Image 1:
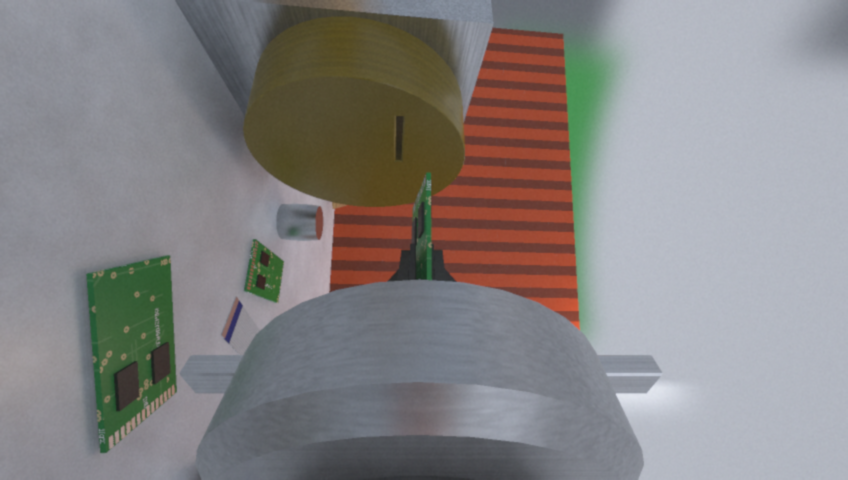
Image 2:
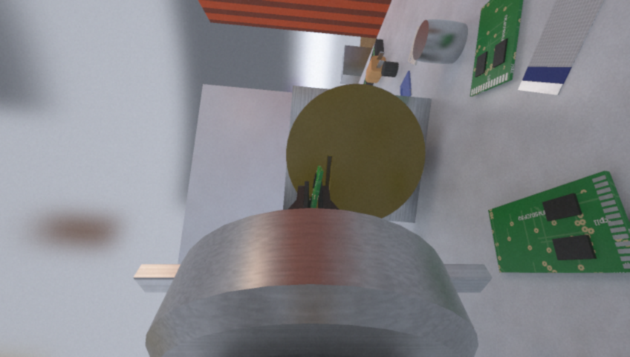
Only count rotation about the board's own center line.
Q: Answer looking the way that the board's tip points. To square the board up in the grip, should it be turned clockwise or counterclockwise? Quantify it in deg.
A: 12° counterclockwise
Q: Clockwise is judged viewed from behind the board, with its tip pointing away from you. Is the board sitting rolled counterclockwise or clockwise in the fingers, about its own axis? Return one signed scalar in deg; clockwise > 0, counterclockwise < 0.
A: +12
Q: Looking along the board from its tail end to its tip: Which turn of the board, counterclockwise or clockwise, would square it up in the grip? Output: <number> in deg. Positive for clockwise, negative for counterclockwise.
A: -12
